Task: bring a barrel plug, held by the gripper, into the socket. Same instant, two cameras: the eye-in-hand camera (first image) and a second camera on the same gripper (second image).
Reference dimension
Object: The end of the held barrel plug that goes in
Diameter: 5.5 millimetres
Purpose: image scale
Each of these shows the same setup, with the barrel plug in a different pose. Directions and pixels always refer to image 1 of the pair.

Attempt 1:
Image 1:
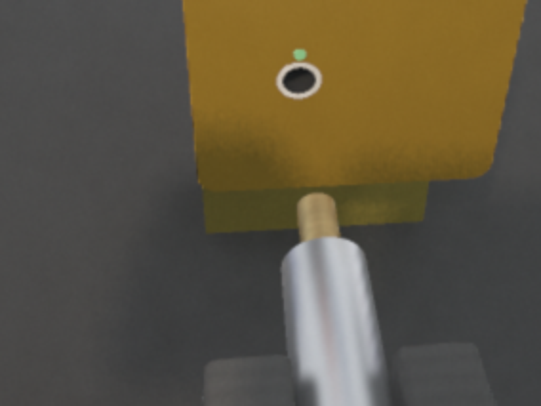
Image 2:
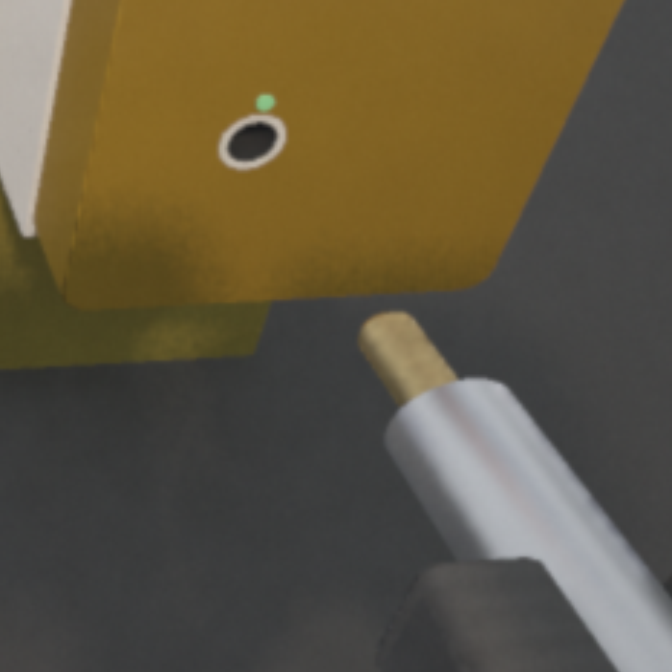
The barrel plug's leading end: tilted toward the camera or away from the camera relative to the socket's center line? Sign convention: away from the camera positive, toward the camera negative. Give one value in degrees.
0.0
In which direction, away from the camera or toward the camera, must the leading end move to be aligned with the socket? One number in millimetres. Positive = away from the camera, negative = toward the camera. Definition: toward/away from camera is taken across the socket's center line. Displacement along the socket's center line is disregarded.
0.0
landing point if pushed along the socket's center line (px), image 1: (299, 80)

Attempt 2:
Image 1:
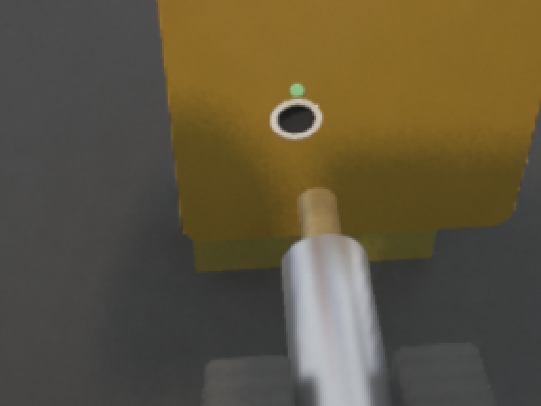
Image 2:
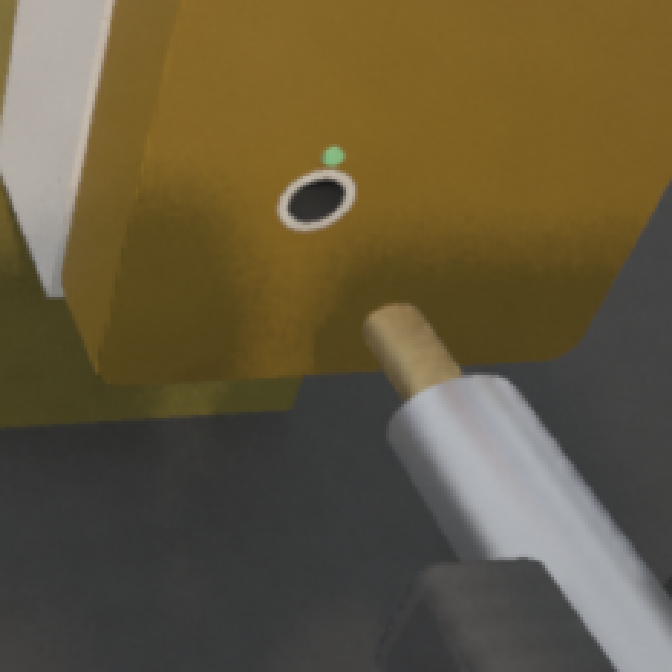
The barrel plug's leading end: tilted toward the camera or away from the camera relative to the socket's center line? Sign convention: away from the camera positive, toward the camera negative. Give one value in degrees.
-3.0
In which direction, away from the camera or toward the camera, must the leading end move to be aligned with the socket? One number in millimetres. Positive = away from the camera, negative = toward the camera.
-4.3
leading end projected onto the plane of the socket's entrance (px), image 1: (308, 138)

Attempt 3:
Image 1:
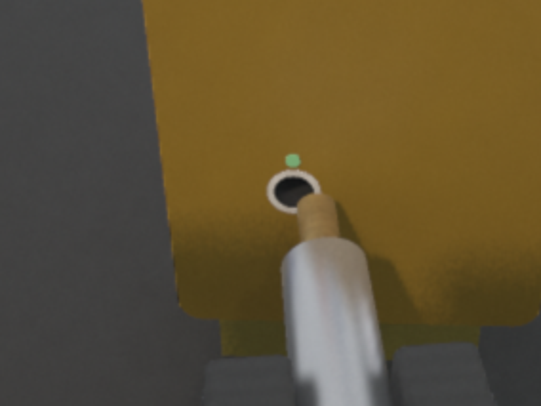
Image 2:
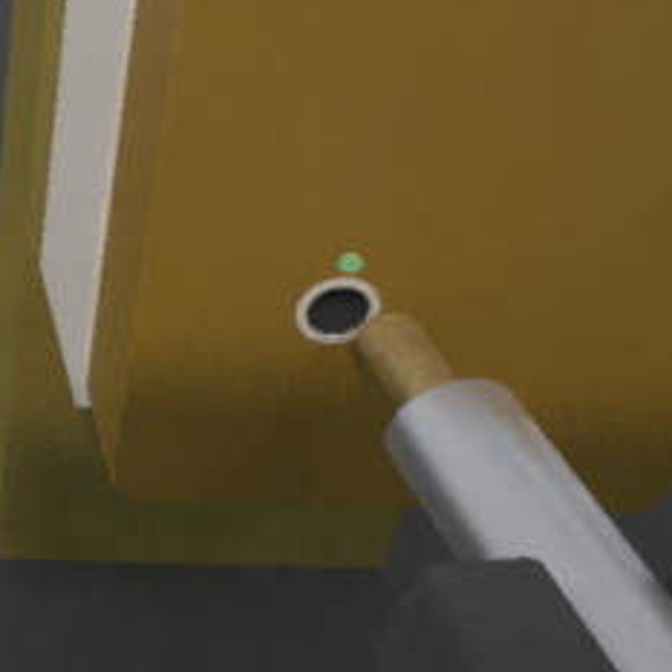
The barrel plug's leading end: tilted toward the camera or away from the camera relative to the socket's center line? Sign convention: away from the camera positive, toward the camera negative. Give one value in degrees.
-6.6
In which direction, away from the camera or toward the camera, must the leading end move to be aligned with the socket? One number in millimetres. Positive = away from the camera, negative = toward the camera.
0.2
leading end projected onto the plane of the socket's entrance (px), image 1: (315, 192)

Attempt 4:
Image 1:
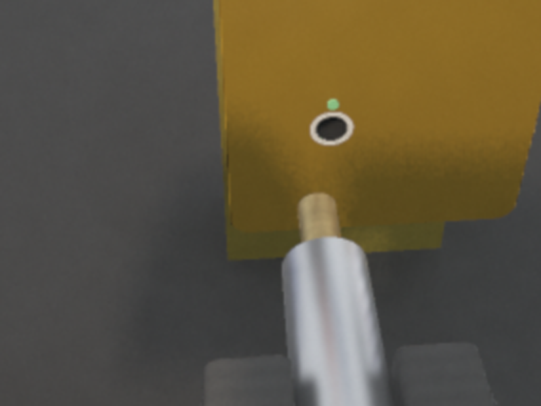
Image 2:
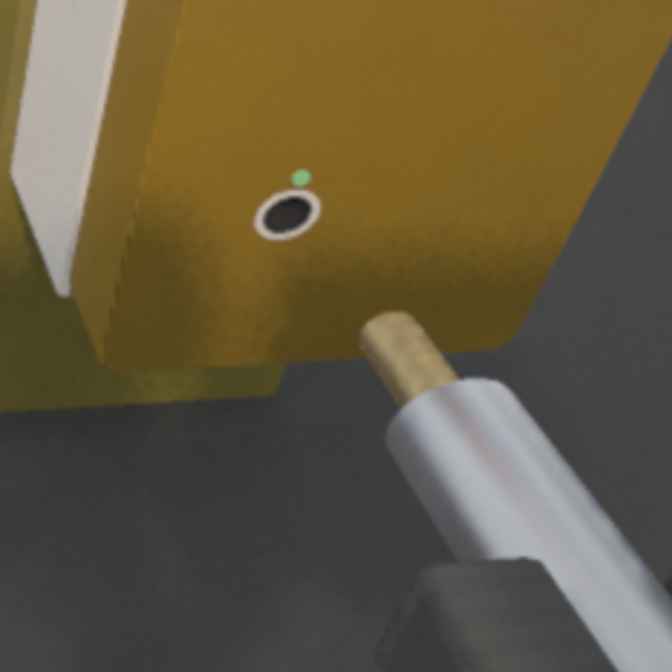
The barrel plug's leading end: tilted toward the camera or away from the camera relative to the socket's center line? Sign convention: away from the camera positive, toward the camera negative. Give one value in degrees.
0.0
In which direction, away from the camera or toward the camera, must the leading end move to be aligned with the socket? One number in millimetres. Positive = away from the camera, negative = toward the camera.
10.5
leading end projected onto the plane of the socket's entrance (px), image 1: (300, 87)

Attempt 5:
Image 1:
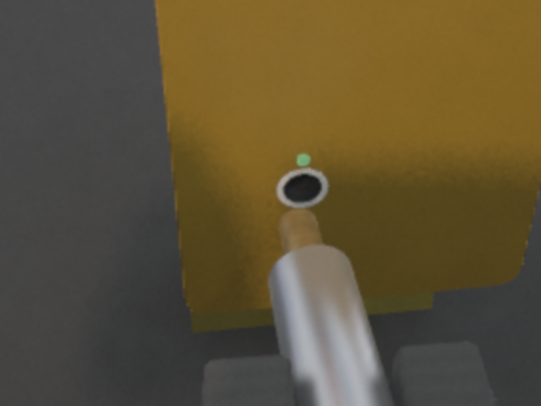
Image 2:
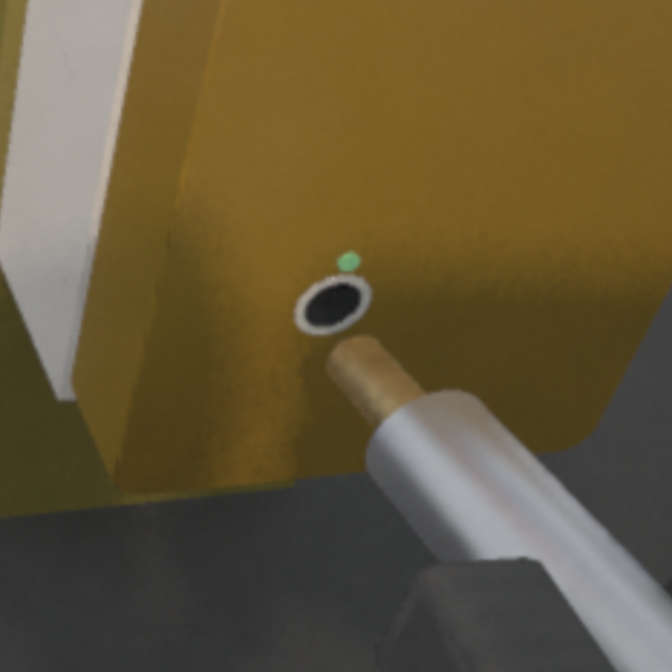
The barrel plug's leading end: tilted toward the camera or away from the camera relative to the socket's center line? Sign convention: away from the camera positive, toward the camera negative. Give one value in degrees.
2.9
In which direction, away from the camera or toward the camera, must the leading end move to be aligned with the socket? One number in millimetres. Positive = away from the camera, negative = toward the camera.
-0.3
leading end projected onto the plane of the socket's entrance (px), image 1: (292, 191)

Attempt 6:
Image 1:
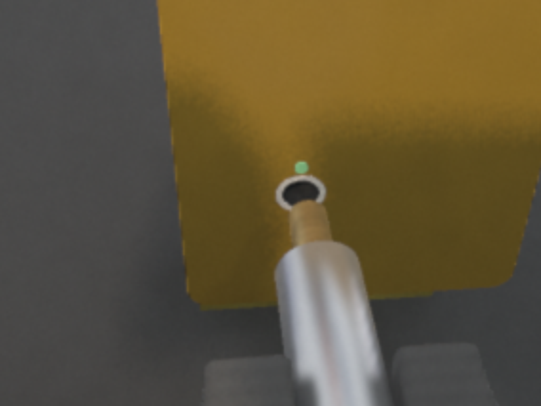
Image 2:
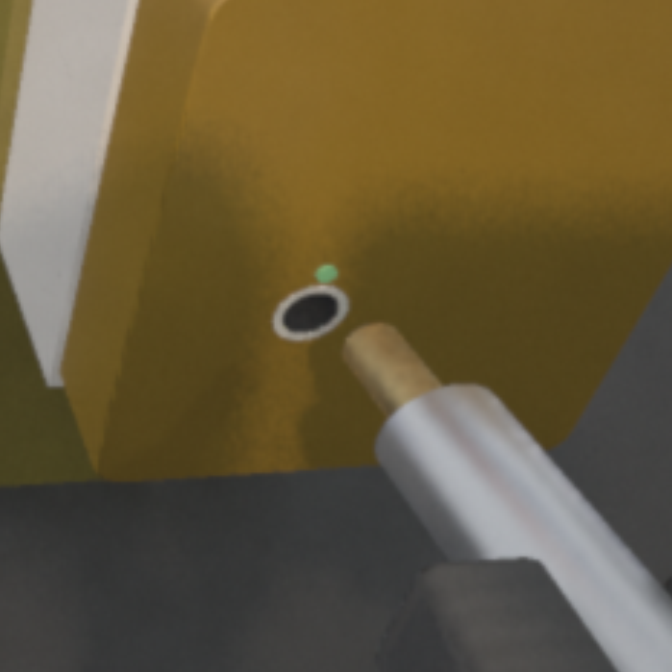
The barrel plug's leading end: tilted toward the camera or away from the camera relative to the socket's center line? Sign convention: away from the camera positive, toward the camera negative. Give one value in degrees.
2.7
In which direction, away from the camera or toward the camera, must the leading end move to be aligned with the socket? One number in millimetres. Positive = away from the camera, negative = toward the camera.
5.0
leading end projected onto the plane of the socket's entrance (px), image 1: (301, 170)
